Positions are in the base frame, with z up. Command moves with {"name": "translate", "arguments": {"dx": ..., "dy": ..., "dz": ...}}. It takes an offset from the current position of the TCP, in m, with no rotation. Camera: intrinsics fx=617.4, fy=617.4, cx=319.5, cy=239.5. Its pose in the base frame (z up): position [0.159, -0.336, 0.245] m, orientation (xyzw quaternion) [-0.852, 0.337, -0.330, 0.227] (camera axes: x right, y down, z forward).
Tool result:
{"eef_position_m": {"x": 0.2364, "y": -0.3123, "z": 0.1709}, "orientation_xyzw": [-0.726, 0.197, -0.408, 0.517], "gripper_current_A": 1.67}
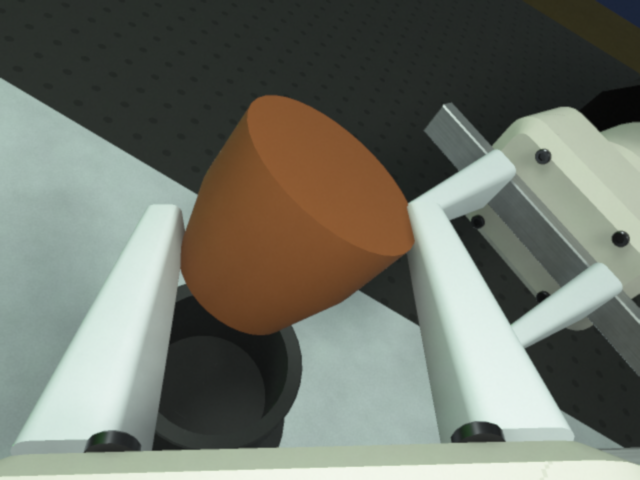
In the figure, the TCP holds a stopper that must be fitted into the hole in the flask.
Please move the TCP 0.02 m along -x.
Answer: {"name": "translate", "arguments": {"dx": -0.0200, "dy": 0.0000, "dz": 0.0000}}
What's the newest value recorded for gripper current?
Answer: 1.67 A
